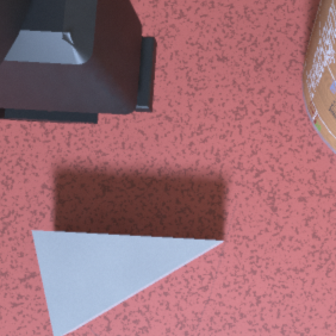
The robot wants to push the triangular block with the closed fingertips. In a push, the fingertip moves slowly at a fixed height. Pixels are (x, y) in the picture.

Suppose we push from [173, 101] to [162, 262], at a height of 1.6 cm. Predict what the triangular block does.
It slides, and turns clockwise by about 30° (seen from above).
